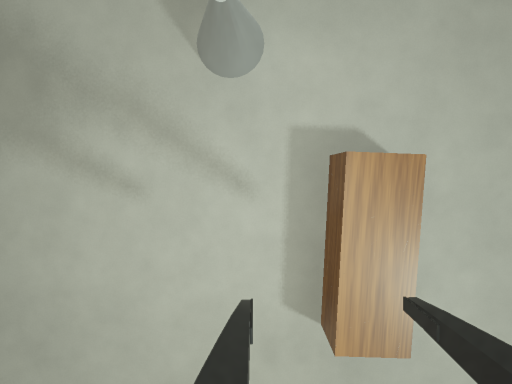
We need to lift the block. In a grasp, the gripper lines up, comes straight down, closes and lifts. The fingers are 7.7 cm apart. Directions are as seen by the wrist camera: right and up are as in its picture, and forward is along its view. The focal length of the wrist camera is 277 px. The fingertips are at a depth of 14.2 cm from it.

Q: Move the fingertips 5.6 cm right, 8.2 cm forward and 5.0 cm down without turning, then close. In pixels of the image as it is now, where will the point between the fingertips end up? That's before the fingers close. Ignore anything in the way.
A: (370, 324)

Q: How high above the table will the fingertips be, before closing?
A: 2.0 cm

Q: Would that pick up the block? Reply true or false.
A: true
